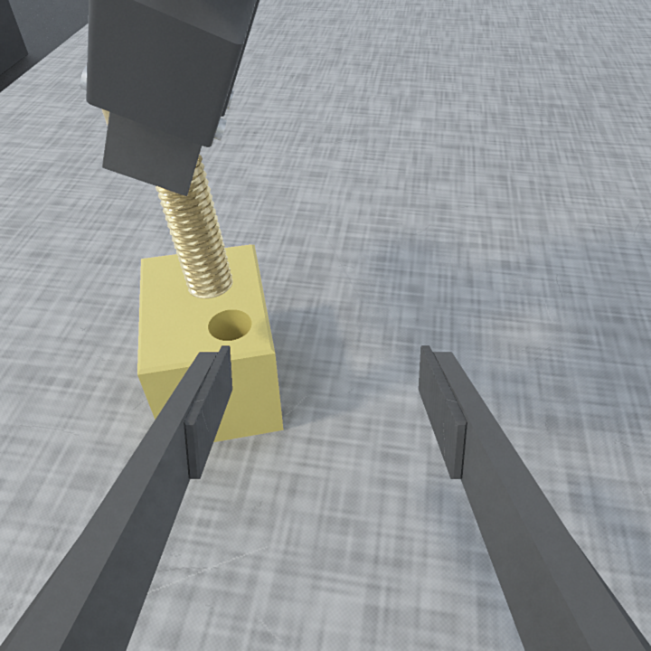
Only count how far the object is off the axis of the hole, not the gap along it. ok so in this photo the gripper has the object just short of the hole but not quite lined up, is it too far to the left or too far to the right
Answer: too far to the left
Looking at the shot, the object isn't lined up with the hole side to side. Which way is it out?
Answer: Left
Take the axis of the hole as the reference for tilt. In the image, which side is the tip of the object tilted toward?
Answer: Right
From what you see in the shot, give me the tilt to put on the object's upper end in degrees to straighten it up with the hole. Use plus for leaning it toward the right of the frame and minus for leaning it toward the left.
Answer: 4°
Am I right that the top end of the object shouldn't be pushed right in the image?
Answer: No
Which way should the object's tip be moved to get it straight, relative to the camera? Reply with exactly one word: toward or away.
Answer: away
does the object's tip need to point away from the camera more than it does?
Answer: yes
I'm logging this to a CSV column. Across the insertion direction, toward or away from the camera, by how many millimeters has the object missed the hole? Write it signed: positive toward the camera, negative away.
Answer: 9
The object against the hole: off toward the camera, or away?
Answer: toward the camera
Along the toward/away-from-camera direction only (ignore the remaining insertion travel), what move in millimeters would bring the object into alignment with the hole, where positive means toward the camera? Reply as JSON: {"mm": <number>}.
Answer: {"mm": -9}
